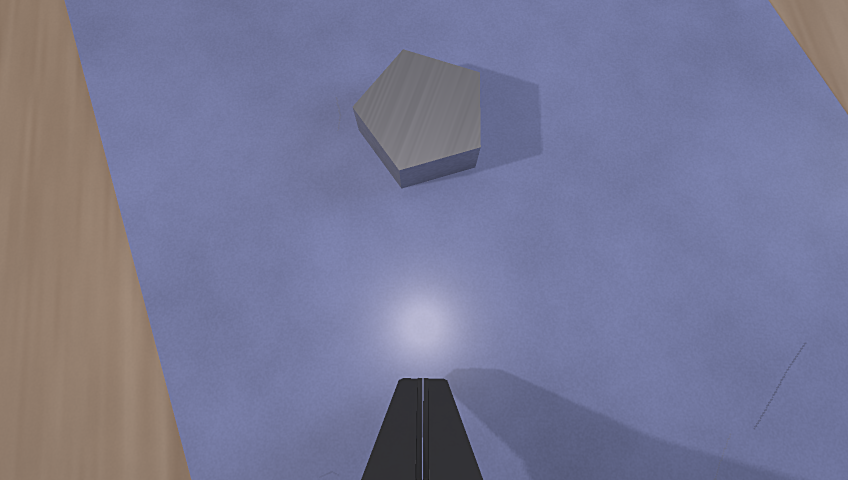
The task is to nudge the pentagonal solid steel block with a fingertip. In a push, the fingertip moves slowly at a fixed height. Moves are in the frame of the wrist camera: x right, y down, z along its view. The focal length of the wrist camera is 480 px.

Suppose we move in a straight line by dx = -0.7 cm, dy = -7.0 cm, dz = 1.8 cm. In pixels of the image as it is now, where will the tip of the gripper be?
[400, 150]

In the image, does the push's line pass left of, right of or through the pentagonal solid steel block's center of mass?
Left of it

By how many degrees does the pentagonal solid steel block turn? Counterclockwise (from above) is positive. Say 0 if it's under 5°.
-12

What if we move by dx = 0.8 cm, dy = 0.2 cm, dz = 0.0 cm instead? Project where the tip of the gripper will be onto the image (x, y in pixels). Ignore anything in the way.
[450, 388]

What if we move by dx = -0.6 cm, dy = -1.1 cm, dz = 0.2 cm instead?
[403, 344]
